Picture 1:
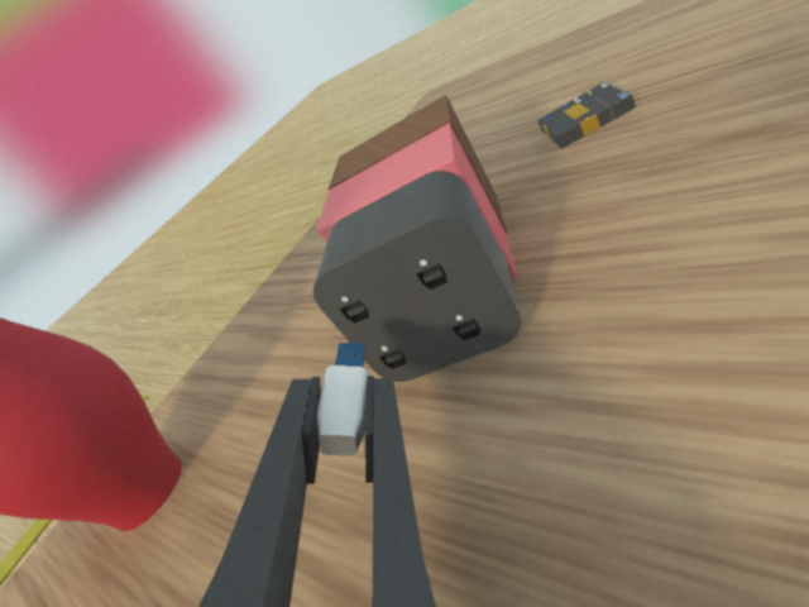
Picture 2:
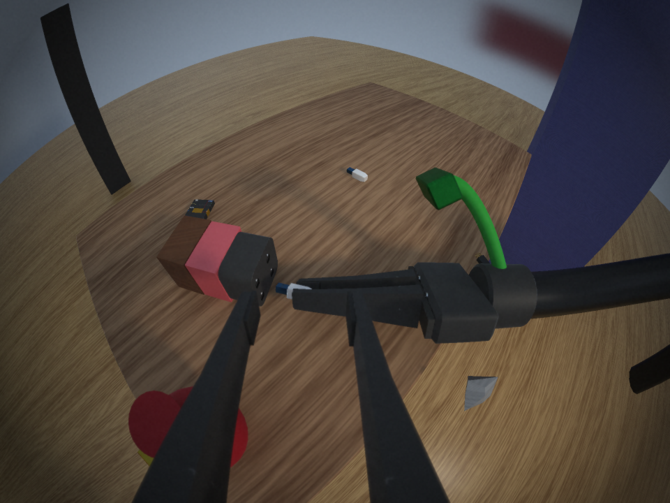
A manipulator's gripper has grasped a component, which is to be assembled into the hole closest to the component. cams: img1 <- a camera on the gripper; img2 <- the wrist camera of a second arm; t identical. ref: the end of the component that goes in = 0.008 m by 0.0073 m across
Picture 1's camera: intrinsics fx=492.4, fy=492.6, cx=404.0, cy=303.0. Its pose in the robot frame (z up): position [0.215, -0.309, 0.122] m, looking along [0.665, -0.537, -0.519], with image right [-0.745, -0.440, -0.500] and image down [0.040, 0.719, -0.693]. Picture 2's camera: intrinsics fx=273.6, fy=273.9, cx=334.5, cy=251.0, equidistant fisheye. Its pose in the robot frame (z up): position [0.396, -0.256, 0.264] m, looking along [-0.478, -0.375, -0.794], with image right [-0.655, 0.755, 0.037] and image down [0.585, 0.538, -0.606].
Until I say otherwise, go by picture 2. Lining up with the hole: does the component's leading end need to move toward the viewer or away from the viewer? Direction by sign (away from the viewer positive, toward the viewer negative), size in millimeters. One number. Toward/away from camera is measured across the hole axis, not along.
-0.6
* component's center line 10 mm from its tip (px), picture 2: (286, 290)
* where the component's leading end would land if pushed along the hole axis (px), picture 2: (258, 283)
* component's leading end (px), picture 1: (352, 351)
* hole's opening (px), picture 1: (355, 312)
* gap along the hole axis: 19.6 mm
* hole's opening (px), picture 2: (257, 283)
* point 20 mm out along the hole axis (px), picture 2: (276, 288)
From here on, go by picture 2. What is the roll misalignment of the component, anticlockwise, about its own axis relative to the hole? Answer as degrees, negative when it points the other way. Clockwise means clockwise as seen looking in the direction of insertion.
-32
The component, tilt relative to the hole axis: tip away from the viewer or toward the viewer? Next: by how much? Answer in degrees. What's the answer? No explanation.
1° toward
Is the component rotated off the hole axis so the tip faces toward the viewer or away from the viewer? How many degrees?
1° toward
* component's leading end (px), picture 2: (276, 287)
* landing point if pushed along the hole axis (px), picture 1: (358, 312)
